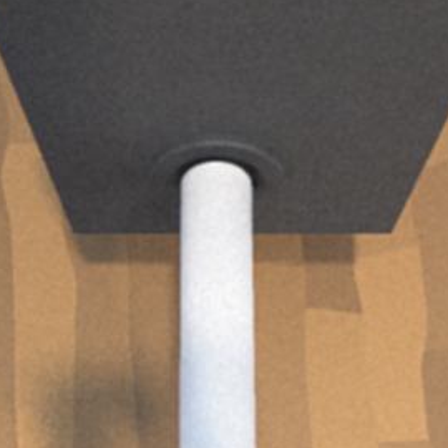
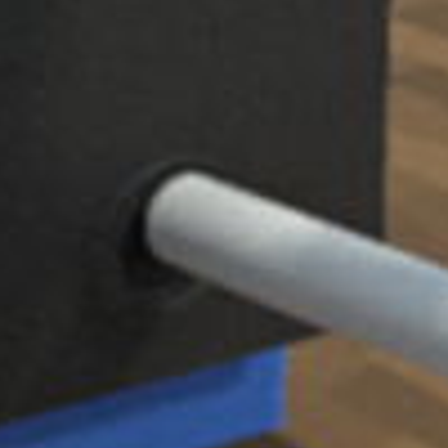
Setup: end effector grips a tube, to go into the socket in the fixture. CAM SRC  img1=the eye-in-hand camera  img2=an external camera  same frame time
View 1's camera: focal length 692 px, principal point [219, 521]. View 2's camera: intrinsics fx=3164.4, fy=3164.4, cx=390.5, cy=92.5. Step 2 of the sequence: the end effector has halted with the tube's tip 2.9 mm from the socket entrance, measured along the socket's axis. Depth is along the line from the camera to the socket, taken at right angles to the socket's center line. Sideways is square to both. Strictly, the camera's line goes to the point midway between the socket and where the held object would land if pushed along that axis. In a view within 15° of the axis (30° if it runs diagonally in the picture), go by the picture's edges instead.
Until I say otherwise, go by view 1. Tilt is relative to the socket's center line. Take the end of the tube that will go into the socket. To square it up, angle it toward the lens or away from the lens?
Toward the lens

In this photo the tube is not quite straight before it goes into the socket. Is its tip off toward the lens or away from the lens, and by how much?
Away from the lens, 6°

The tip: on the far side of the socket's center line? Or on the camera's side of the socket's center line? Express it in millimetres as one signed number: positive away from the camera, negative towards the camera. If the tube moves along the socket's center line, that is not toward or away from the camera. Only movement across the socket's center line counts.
-5

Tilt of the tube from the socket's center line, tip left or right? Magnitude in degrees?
0°

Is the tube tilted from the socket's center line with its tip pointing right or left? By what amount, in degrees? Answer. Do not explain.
0°
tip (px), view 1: [216, 186]
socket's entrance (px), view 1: [216, 187]
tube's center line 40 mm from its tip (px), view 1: [217, 409]
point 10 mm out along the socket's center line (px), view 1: [216, 241]
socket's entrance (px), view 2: [174, 247]
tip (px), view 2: [185, 220]
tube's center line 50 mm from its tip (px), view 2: [420, 314]
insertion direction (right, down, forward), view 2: [-0.60, -0.29, 0.75]
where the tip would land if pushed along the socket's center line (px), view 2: [173, 213]
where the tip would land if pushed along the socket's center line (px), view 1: [216, 171]
